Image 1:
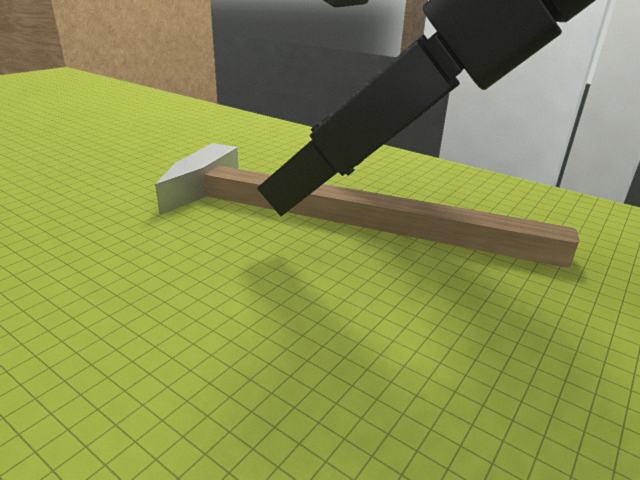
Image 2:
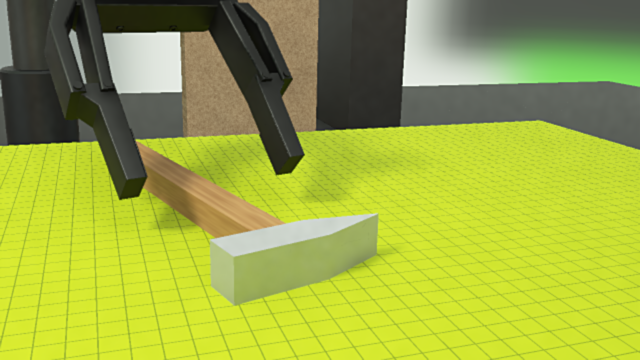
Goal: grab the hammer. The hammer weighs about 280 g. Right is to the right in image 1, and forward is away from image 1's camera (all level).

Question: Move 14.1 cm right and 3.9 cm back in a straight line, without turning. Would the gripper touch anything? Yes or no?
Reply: No
